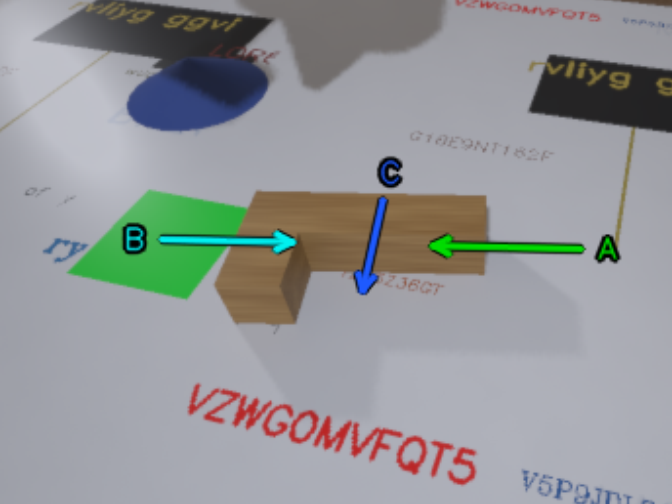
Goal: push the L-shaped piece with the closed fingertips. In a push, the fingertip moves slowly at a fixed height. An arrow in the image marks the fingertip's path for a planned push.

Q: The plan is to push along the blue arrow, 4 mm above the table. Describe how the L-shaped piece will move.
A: It slides, and turns clockwise by about 35° (seen from above).
